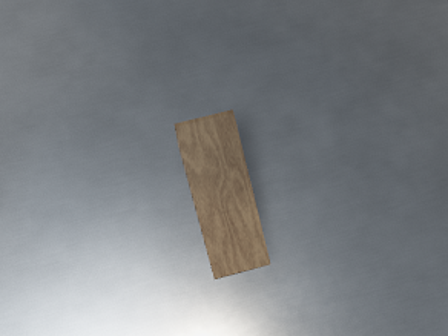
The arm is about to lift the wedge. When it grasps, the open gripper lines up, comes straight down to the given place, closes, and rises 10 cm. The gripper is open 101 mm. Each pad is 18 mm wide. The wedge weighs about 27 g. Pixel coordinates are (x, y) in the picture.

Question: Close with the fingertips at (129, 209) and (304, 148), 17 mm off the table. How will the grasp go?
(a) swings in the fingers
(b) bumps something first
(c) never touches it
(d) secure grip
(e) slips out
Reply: d
